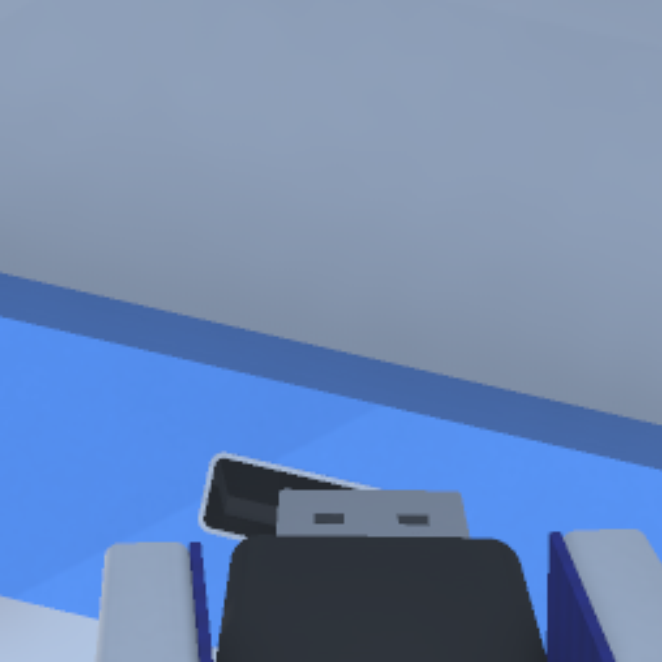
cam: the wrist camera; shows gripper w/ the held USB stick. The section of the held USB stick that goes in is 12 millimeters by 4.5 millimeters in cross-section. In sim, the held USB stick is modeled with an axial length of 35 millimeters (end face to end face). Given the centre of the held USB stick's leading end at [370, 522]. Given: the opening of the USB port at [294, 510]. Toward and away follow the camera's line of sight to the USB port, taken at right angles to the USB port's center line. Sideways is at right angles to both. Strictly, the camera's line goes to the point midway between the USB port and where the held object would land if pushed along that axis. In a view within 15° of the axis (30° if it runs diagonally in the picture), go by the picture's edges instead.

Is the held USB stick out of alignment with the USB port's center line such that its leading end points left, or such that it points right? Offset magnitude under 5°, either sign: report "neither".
Right
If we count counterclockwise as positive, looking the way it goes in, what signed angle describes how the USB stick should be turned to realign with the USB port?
-15°
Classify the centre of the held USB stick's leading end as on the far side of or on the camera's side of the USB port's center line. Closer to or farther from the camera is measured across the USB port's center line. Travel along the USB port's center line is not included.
Camera's side
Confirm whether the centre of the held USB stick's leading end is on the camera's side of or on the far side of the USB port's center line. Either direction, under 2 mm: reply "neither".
neither
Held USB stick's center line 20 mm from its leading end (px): [378, 650]
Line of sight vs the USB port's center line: 17°
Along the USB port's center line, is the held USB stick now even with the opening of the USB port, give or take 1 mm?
No
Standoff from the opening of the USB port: 11 mm
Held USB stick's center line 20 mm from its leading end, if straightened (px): [423, 629]
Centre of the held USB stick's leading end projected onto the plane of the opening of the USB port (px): [349, 478]
